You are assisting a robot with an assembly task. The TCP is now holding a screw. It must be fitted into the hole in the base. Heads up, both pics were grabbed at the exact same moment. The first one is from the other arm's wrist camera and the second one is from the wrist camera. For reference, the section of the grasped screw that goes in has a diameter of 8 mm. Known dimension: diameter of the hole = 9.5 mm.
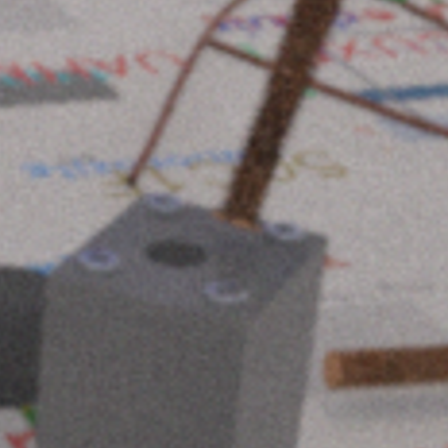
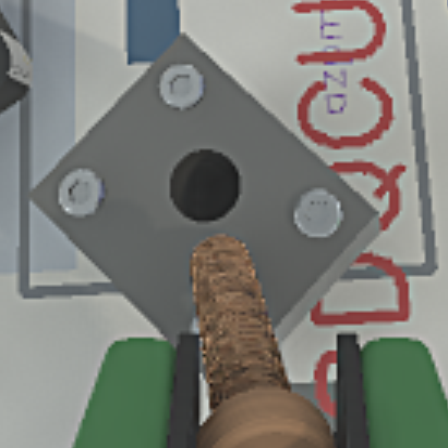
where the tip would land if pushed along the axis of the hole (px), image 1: (232, 241)
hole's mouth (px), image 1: (176, 253)
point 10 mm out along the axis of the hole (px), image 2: (191, 178)
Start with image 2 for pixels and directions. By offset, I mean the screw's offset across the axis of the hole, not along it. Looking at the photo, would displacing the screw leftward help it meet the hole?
Yes
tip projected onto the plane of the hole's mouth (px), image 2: (223, 264)
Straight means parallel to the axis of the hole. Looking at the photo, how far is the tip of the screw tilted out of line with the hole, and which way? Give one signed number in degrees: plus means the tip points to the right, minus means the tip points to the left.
-12.8°
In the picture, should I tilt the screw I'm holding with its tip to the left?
No
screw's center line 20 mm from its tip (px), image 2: (235, 330)
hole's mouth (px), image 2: (204, 185)
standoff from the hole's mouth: 2.8 mm
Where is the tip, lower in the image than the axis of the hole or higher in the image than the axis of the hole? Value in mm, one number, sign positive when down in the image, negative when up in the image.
10.1
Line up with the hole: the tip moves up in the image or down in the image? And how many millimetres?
10.1 mm up
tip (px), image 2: (220, 263)
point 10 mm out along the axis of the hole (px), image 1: (183, 189)
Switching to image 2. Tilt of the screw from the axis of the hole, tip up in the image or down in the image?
up
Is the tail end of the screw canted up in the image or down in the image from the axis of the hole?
down
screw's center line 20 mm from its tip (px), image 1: (283, 94)
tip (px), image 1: (235, 224)
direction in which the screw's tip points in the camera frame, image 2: [-0.13, -0.09, 0.99]
